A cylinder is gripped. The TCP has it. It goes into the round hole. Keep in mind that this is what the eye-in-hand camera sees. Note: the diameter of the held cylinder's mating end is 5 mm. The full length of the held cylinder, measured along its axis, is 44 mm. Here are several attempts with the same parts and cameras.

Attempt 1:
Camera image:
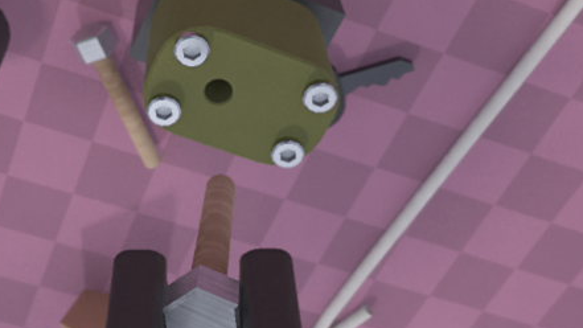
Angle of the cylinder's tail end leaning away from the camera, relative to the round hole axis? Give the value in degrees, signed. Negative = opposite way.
-15
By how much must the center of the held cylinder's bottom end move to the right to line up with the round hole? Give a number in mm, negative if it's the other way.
0.3
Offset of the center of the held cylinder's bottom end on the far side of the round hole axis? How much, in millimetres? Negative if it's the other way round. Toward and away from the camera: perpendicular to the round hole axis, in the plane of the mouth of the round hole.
2.9
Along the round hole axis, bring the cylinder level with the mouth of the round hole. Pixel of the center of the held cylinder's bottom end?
(217, 104)
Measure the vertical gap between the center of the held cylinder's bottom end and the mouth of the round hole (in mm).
26.4 mm

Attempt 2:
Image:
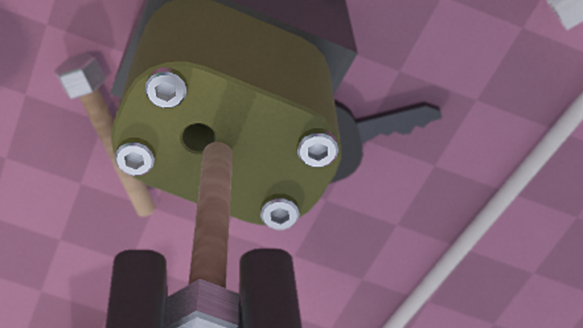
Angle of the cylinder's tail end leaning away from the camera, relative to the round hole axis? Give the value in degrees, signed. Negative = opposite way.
-1
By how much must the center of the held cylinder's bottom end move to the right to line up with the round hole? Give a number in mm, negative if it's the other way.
-3.4
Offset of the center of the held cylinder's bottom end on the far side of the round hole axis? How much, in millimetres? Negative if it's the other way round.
1.9
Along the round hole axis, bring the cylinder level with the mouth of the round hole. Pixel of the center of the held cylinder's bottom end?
(218, 150)
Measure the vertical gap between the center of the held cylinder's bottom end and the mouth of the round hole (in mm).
0.8 mm

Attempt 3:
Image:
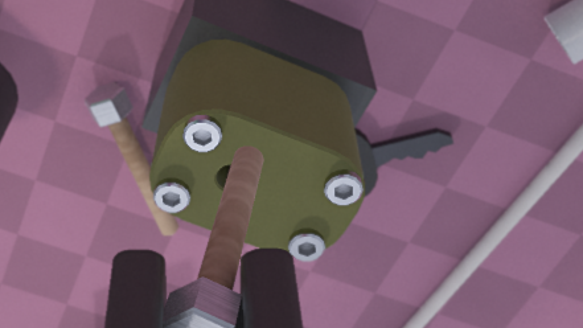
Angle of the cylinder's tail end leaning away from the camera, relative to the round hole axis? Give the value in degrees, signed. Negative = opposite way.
-3
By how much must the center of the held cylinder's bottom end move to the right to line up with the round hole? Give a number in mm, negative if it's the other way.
-2.9
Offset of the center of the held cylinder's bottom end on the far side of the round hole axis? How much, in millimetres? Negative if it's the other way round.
-8.5
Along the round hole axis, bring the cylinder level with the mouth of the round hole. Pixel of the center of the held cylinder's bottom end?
(249, 138)
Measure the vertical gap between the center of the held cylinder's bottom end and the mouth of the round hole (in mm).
5.6 mm

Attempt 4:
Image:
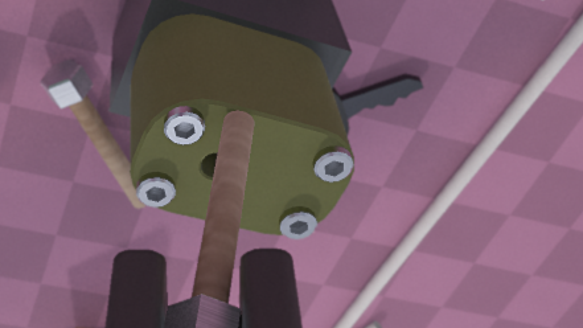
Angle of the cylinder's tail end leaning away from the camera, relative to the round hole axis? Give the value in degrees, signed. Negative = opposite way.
4
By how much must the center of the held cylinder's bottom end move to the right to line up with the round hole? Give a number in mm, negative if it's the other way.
-4.7
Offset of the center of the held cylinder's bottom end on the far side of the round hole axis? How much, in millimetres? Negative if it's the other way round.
-9.9
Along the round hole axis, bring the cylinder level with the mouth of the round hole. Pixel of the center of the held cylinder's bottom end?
(238, 116)
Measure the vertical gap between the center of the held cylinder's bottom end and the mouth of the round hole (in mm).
0.9 mm

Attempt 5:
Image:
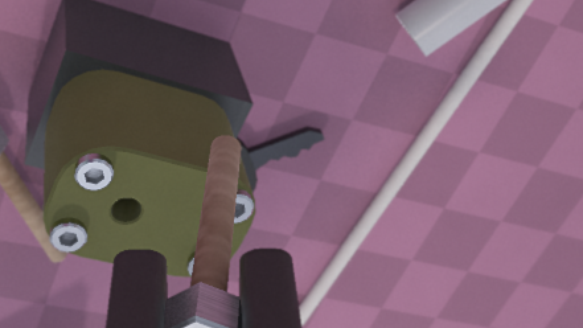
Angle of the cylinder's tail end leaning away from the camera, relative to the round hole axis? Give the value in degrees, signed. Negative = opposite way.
-2
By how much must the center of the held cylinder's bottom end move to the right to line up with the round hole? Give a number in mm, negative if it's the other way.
-19.0
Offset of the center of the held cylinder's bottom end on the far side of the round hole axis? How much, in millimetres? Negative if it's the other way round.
-13.6
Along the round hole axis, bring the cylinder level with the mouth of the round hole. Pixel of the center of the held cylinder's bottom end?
(220, 127)
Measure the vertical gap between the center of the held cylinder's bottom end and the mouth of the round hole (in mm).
5.6 mm

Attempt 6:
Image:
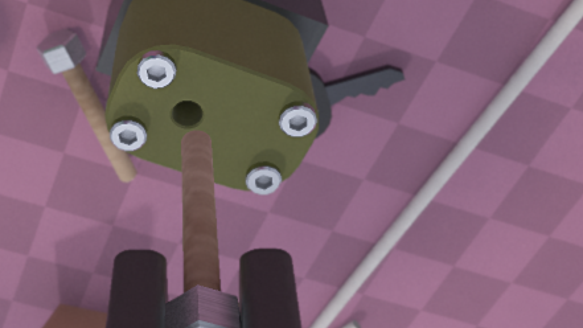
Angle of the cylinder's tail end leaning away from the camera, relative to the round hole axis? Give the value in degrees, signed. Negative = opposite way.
0
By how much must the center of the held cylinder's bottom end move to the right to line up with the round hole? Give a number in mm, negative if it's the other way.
-1.6
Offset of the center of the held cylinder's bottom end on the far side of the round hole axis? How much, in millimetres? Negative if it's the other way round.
-2.7
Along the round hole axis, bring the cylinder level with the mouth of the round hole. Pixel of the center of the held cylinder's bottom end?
(196, 101)
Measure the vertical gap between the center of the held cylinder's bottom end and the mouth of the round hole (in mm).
11.8 mm

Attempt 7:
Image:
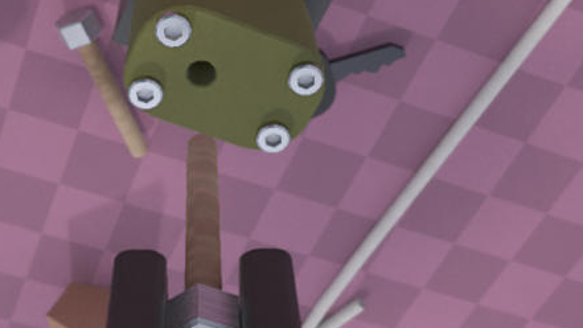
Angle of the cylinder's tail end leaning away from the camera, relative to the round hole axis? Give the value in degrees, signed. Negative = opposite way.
0
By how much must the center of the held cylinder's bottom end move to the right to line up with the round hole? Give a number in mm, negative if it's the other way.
0.0
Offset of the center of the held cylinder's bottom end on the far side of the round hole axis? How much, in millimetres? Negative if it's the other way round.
0.0
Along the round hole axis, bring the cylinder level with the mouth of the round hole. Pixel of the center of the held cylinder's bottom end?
(201, 73)
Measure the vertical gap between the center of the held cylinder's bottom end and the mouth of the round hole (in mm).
23.4 mm

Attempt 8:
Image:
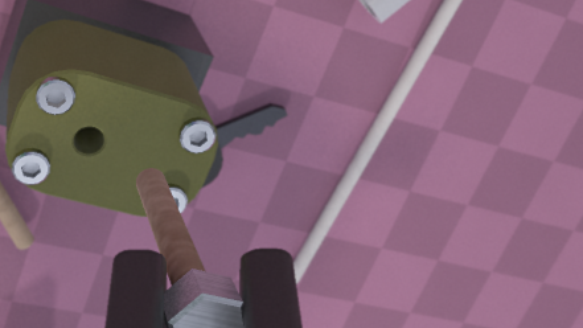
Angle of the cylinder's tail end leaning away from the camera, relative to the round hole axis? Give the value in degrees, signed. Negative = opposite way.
-5
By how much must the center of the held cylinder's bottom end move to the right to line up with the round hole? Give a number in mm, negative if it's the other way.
-8.8
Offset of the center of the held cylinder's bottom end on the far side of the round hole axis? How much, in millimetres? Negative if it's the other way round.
2.8
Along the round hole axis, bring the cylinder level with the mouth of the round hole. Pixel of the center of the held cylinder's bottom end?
(140, 144)
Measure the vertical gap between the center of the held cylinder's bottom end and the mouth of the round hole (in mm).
13.4 mm
